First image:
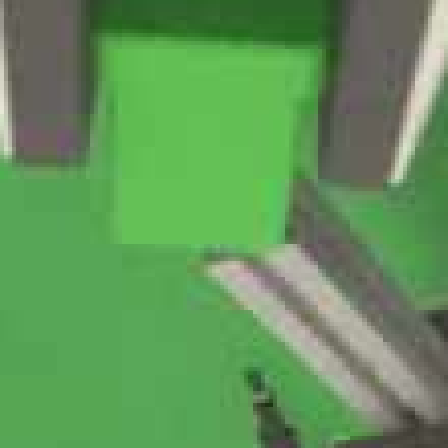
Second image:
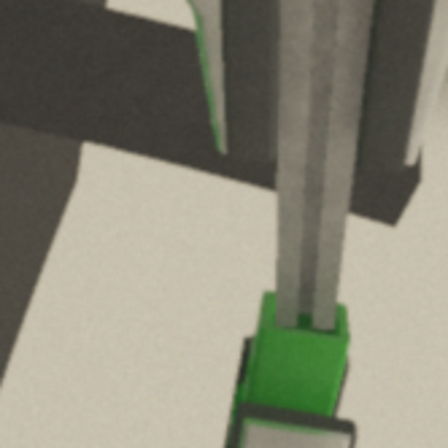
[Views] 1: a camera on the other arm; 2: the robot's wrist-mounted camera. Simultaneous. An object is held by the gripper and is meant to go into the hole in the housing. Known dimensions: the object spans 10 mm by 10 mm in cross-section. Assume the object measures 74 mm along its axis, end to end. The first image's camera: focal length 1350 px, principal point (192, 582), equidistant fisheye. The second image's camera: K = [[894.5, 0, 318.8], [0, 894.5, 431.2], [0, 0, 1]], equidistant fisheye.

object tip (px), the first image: (247, 212)
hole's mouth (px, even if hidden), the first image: (200, 184)
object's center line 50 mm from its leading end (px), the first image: (425, 401)
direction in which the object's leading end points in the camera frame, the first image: [-0.49, -0.26, -0.83]
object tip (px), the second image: (306, 303)
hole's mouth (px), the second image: (305, 315)
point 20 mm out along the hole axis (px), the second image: (329, 212)
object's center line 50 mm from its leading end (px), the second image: (320, 89)
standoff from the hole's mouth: 4.6 mm
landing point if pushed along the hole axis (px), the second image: (300, 326)
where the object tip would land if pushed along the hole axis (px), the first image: (251, 181)

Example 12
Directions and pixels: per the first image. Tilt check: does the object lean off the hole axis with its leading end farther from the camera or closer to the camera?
closer

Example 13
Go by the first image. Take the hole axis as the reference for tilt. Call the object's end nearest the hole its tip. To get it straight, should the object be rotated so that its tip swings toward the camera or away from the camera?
Away from the camera

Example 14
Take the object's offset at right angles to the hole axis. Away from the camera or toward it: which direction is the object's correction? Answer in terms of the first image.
Toward the camera.

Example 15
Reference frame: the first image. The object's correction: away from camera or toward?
Toward the camera.

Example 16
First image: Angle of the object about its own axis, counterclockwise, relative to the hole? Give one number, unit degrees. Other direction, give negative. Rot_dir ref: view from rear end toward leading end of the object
0

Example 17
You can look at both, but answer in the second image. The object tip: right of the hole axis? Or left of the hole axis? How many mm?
left, 0.4 mm

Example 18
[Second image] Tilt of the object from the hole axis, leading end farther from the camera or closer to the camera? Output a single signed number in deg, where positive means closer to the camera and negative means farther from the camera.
-32

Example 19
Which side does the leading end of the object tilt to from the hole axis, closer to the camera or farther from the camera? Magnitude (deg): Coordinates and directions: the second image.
farther, 32°

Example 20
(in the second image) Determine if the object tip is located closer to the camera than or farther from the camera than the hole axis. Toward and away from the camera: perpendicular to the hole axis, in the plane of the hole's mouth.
closer

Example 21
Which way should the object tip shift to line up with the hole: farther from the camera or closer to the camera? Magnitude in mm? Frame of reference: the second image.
farther, 4.9 mm
